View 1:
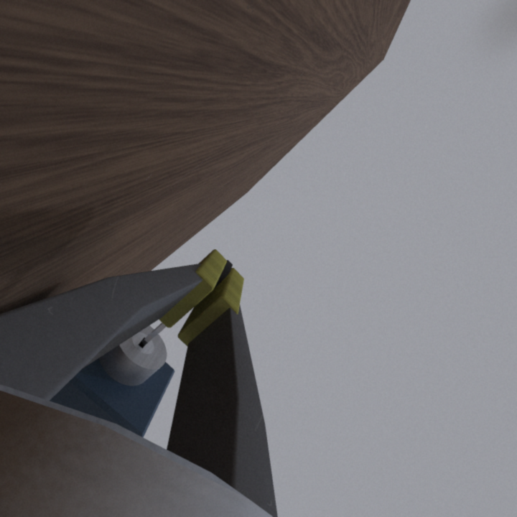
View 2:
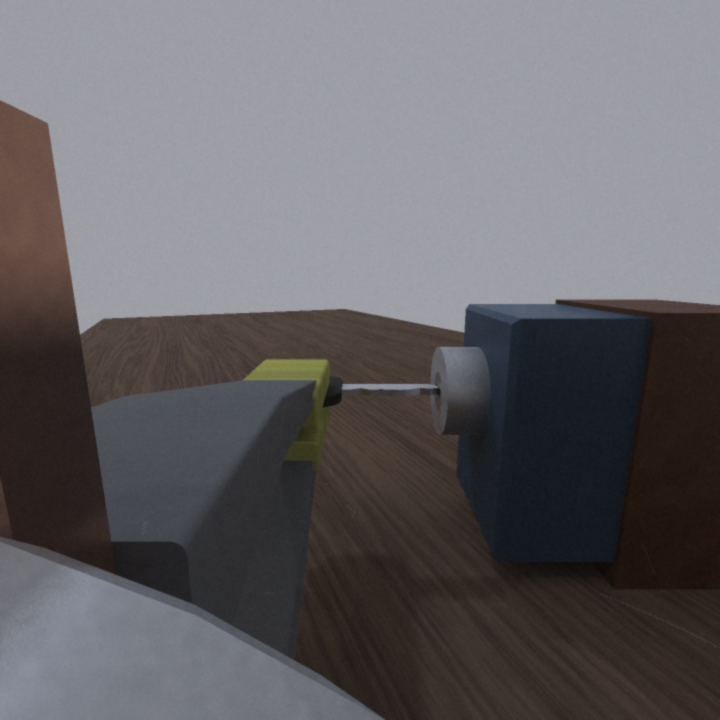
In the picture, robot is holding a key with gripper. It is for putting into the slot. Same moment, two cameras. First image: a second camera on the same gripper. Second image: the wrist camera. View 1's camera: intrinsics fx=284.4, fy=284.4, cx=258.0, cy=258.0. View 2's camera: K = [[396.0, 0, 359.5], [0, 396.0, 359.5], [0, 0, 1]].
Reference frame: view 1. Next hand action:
It's lined up and straight, so push it straight in.
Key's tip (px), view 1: (143, 342)
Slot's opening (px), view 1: (143, 342)
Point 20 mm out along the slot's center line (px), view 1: (170, 318)
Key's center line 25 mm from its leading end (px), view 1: (178, 311)
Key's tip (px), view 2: (437, 390)
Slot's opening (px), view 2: (438, 390)
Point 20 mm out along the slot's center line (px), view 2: (380, 390)
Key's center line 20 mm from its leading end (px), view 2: (380, 390)
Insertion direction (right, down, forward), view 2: [1.00, 0.00, 0.00]
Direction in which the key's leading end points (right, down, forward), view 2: [1.00, 0.00, 0.00]
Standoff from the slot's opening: 0 mm
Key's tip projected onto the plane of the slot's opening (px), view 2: (438, 390)
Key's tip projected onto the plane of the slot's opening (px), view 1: (143, 343)
